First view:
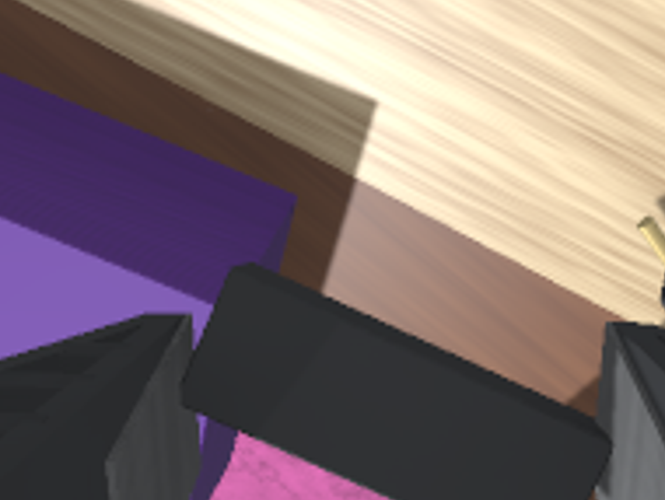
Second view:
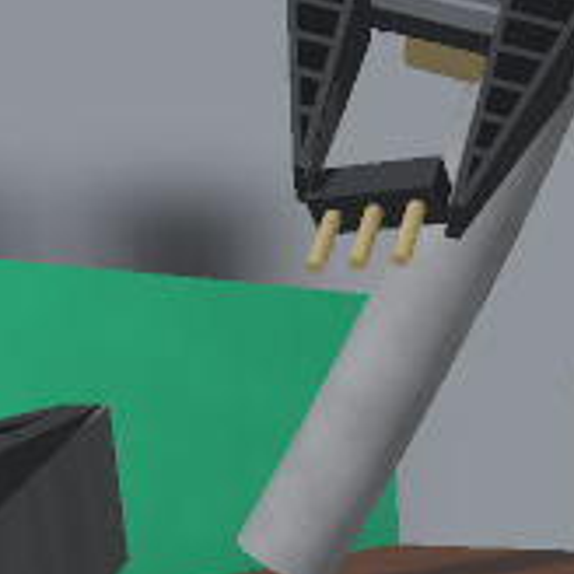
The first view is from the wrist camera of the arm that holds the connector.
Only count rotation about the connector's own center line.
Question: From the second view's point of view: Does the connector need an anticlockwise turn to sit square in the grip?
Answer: no
